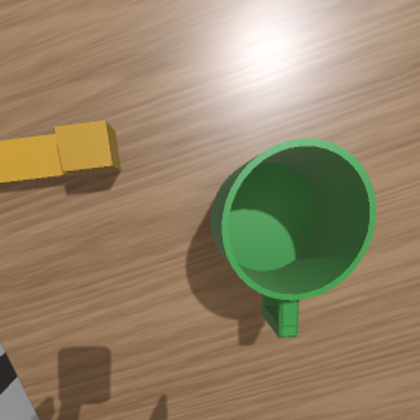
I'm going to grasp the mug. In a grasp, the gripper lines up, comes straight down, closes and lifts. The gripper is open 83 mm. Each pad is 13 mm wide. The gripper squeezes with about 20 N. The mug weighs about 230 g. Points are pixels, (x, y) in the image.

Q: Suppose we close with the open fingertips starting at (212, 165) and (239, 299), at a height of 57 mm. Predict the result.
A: It slips out as the fingers close.
